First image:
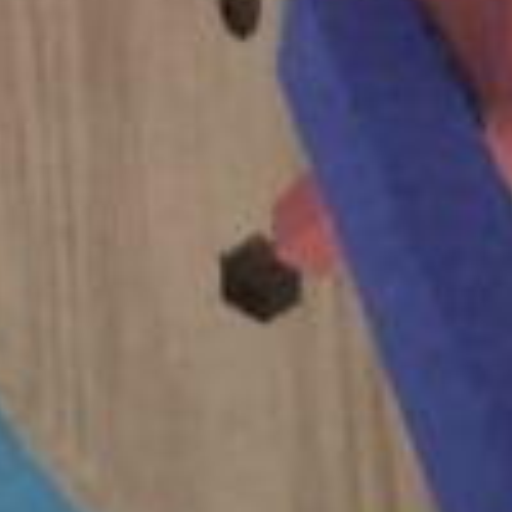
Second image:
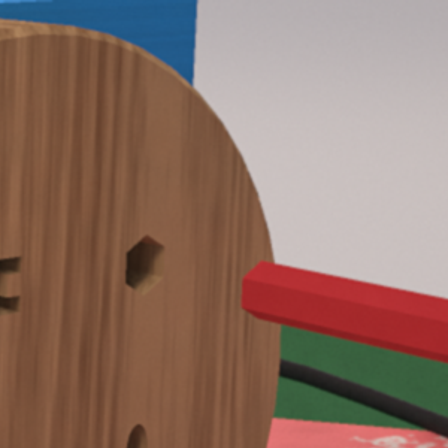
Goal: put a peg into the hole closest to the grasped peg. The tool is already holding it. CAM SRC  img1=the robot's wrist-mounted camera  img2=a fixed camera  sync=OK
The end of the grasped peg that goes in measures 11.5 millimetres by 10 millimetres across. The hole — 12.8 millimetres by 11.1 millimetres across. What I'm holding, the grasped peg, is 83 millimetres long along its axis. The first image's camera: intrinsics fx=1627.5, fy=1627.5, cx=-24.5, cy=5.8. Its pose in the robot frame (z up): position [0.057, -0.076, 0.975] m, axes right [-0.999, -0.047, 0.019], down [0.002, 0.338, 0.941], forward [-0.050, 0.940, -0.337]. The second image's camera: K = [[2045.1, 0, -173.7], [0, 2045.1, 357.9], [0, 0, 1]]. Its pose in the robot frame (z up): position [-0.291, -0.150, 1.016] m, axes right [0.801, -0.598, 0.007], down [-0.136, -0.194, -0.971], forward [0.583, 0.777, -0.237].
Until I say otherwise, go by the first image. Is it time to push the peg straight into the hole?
Yes. It's lined up and straight, so guide it straight in.
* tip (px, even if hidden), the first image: (313, 232)
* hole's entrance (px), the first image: (260, 278)
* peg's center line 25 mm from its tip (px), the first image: (372, 182)
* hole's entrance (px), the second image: (145, 265)
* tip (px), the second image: (257, 289)
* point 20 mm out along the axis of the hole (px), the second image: (218, 281)
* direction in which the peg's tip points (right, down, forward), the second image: [-0.60, -0.19, 0.78]
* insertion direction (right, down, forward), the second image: [-0.60, -0.19, 0.78]
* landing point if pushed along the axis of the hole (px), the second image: (145, 264)
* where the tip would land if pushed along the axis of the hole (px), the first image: (259, 278)
